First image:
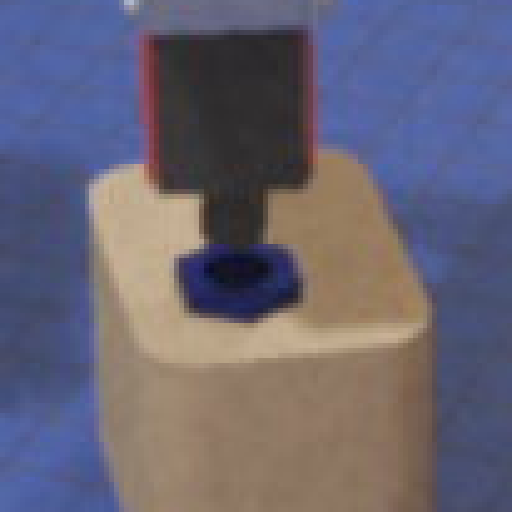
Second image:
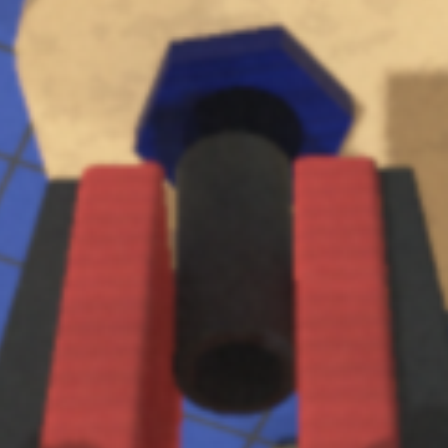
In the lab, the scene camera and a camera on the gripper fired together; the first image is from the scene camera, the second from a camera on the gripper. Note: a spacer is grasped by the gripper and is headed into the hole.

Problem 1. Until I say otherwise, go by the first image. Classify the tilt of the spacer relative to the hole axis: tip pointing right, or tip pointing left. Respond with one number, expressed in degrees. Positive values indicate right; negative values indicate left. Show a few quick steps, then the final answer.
Tip at (232, 232)
10 mm back along its center line: (236, 172)
If it were straight, that would be at (230, 173)
The difference has a component of 5.7 px right
At about 6.65 px/mm, that's 5.7 / 6.65 = 0.9 mm
Its back end leans asin(0.9 / 10) = 5° that way, so its tip points left
Answer: -5

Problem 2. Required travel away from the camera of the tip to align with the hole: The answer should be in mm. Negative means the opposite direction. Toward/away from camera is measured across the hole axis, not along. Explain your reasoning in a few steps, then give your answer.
The first image: tip at (232, 232), hole at (237, 269)
The second image: tip at (233, 176), hole at (243, 135)
Let g be the gap along the axis, d the offset away from the first image's camera, and s the offset to the right in the first image
s ≈ -0.6 mm
In the first image it looks 5.6 mm out along the axis: 0.87 g + 0.5 d = 5.6
In the second image it looks -0.8 mm across the axis (right is positive): 1.0 d + 0.03 s = -0.8
Solving: g = 6.9 mm, d = -0.8 mm
Answer: 0.8

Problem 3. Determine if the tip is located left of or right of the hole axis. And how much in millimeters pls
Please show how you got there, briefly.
Tip at (232, 232), hole at (237, 269)
Gap along the axis ≈ 6.8 mm
Pushed straight in, it lands at (233, 271)
Its miss has a component of 3.8 px left
Scale that way ≈ 6.58 px/mm
Offset = 3.8 / 6.58 = 0.6 mm
Answer: 0.6 mm left
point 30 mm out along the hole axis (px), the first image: (232, 93)
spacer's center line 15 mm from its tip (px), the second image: (236, 302)
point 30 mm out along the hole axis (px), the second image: (237, 366)
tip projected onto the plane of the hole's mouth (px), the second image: (234, 130)
